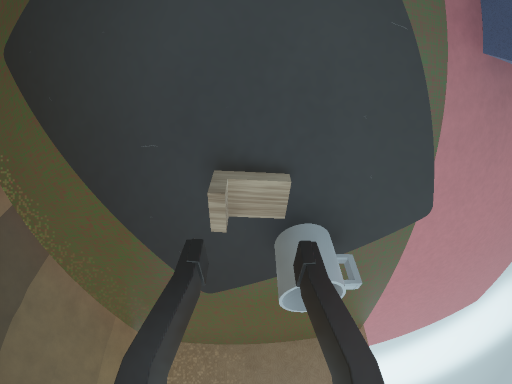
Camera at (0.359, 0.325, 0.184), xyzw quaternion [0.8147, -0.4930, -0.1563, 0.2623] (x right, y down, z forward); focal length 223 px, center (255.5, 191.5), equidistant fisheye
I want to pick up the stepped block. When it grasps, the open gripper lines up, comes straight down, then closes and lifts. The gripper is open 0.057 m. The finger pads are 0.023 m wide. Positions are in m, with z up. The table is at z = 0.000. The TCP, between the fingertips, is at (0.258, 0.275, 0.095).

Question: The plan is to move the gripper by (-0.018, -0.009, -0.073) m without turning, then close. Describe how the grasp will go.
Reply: A finger hits the stepped block on the way in.

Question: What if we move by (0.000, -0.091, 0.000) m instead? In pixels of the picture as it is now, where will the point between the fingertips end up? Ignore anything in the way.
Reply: (350, 281)

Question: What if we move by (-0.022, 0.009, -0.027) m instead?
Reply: (228, 237)
